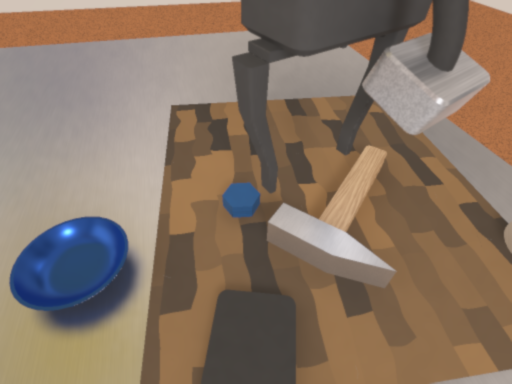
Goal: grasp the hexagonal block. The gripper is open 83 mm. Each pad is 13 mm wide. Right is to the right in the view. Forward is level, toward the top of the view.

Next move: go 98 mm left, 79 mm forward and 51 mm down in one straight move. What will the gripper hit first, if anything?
Nothing
